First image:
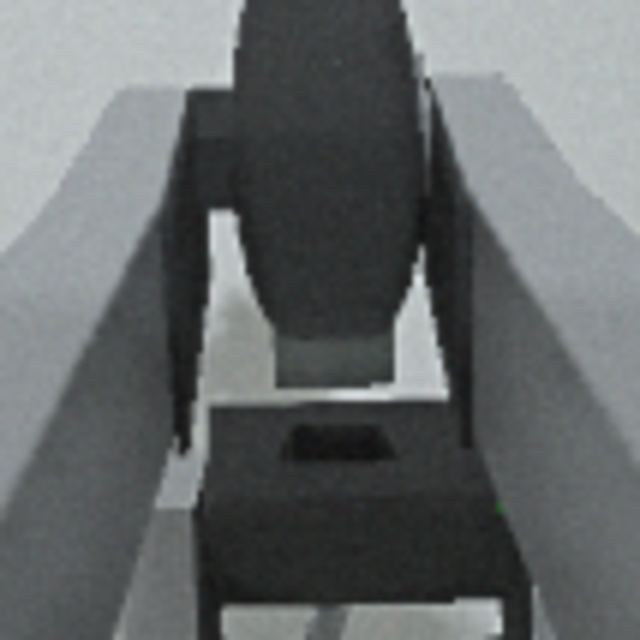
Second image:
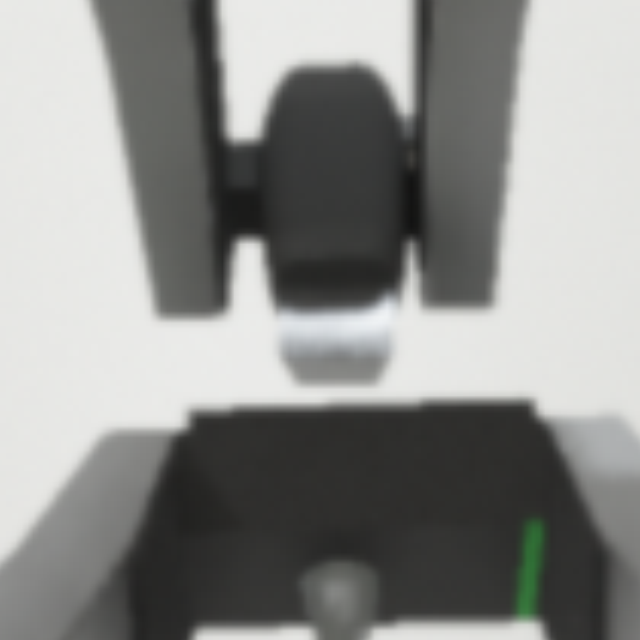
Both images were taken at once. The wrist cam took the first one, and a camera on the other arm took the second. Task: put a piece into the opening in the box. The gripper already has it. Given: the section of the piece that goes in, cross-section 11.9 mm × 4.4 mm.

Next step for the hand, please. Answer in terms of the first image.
It's lined up and straight, so push it straight in.
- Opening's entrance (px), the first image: (336, 443)
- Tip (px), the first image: (334, 373)
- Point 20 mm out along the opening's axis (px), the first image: (331, 304)
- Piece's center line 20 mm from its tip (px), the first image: (329, 222)
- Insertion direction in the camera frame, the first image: [0.06, 0.82, 0.57]
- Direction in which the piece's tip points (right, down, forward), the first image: [0.06, 0.82, 0.57]
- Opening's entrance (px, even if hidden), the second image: (338, 450)
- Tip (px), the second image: (337, 372)
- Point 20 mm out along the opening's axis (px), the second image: (336, 307)
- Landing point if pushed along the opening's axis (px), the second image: (338, 450)
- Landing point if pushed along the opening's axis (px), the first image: (336, 443)
